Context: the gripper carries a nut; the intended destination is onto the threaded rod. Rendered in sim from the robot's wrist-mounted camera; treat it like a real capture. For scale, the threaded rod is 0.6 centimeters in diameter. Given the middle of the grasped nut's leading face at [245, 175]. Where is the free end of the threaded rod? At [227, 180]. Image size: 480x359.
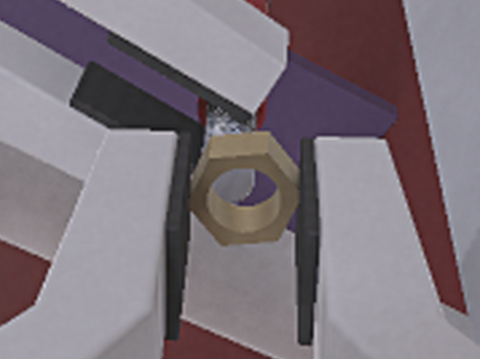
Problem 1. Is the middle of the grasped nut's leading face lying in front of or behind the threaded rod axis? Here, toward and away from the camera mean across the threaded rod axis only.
in front

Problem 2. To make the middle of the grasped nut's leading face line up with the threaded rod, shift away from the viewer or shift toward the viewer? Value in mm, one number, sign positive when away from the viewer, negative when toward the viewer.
5.4

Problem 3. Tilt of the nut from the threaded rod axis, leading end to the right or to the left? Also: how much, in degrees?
0°
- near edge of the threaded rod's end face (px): [228, 156]
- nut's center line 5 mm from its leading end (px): [244, 200]
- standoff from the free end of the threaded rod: 9.0 mm
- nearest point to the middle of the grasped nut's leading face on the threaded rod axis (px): [224, 222]
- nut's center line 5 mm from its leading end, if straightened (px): [244, 200]
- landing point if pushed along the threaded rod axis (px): [246, 135]
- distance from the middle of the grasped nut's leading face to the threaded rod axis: 5.7 mm
